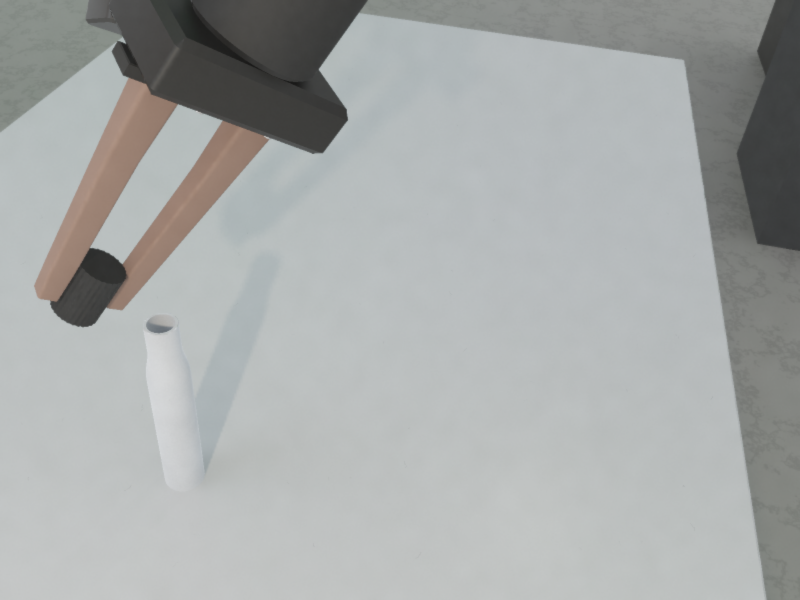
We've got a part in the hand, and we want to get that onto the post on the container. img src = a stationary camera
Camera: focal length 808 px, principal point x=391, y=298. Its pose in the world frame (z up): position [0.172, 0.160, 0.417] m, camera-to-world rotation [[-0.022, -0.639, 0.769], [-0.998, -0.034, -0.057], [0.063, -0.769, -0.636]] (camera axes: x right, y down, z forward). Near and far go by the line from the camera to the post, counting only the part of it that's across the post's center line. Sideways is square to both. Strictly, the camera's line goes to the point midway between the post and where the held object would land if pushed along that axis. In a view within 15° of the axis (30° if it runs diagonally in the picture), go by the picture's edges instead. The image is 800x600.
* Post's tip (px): x=160, y=323
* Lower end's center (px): x=74, y=308
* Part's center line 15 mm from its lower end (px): x=88, y=287
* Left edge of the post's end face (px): x=142, y=327
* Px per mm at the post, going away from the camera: 1.2
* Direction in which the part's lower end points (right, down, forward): [-0.61, 0.68, 0.41]
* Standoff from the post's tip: 28.2 mm
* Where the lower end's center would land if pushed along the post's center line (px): x=84, y=351
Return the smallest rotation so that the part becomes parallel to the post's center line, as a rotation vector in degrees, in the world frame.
[-34, -6, 0]
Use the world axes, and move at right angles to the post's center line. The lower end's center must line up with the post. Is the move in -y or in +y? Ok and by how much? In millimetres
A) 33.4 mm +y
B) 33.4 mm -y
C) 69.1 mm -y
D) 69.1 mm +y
B
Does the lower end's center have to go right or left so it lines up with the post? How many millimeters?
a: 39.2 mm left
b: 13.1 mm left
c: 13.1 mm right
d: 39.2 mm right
d
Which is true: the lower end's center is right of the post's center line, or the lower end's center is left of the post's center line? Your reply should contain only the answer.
Left
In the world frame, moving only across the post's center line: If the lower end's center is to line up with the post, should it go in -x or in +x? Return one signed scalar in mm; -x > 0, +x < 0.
-22.8
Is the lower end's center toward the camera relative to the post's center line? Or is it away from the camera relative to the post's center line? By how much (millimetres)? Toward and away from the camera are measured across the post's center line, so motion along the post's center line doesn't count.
10.0 mm toward
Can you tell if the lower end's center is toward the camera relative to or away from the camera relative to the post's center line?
Toward
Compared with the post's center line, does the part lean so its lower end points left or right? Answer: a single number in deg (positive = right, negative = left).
-34.0
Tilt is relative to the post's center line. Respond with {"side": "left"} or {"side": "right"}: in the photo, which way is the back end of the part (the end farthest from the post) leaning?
{"side": "right"}
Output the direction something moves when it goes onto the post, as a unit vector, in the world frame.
[0.00, 0.00, -1.00]
